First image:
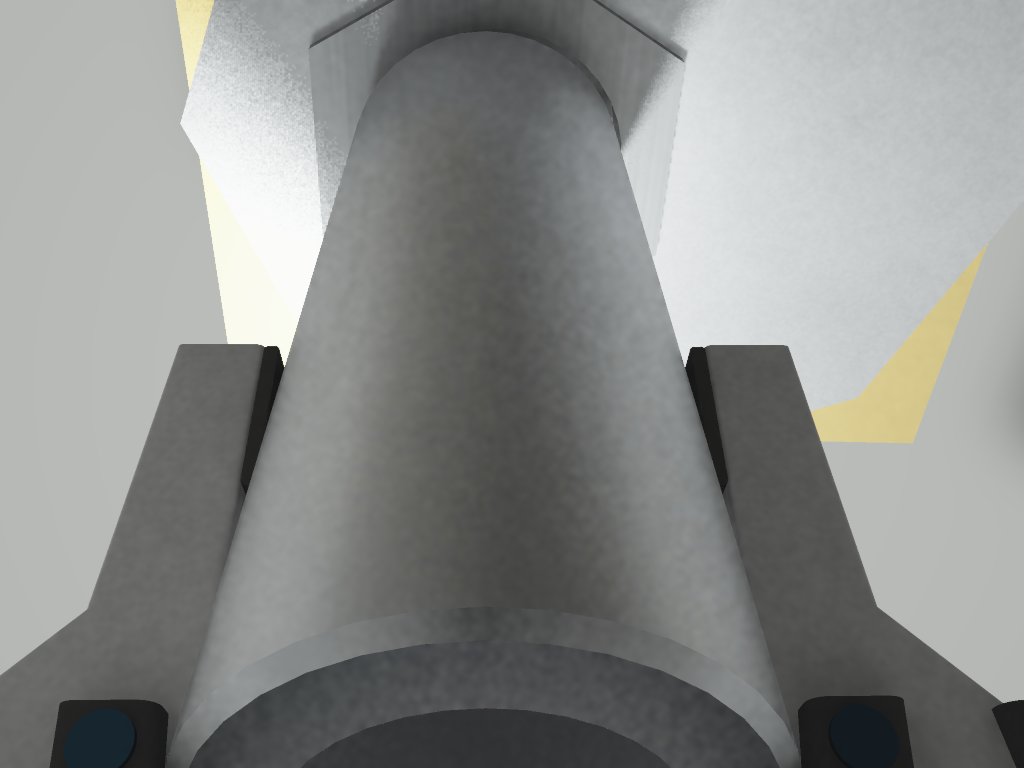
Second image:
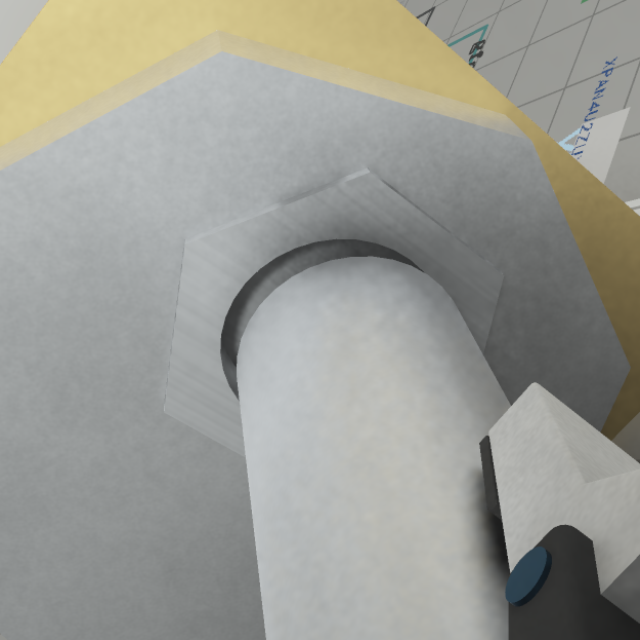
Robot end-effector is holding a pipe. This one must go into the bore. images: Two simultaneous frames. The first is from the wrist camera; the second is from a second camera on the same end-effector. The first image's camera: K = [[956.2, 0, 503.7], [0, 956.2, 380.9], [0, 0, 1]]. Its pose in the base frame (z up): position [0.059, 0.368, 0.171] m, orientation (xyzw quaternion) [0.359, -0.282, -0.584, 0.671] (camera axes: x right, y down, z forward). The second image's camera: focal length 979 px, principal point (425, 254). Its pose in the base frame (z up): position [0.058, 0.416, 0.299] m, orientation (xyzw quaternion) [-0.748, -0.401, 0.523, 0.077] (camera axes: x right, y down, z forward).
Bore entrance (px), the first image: (494, 159)
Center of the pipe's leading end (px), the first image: (485, 166)
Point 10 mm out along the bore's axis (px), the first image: (494, 187)
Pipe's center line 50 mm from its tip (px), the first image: (485, 363)
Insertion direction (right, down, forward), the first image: [-0.01, -0.58, 0.81]
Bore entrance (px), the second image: (336, 343)
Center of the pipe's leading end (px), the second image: (354, 362)
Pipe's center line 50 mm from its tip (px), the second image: (424, 579)
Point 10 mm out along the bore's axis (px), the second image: (345, 374)
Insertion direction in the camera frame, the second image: [-0.23, -0.42, 0.88]
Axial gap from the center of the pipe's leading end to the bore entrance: 6 mm
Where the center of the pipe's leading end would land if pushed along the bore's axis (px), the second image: (348, 342)
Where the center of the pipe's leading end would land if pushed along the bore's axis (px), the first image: (485, 148)
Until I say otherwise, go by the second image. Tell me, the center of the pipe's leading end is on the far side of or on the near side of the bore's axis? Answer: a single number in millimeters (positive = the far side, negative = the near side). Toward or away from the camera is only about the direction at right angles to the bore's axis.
1
